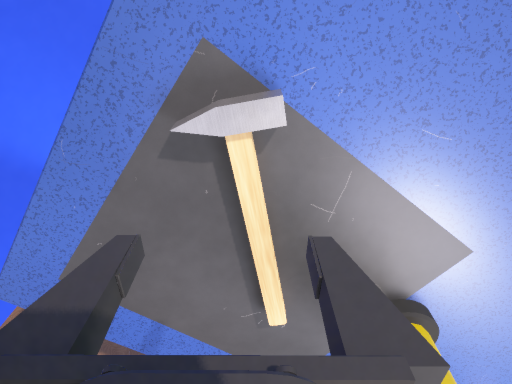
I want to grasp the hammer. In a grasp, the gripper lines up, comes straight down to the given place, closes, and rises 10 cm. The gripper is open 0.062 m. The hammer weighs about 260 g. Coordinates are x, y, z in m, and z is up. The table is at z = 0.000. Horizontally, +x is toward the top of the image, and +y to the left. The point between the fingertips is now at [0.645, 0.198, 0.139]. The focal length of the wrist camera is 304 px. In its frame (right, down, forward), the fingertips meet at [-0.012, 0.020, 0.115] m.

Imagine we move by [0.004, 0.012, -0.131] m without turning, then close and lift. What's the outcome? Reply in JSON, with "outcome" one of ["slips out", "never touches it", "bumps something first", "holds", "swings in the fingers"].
{"outcome": "bumps something first"}

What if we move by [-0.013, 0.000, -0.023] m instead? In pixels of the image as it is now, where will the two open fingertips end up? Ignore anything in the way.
[163, 235] and [297, 236]

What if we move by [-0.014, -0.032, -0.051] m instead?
[236, 203] and [349, 204]

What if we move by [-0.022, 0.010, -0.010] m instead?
[135, 269] and [276, 270]

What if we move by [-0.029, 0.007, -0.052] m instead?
[169, 225] and [277, 226]

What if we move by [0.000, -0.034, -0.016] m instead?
[236, 219] and [381, 220]

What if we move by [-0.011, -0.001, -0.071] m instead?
[185, 182] and [289, 183]

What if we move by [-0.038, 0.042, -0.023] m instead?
[88, 273] and [211, 274]
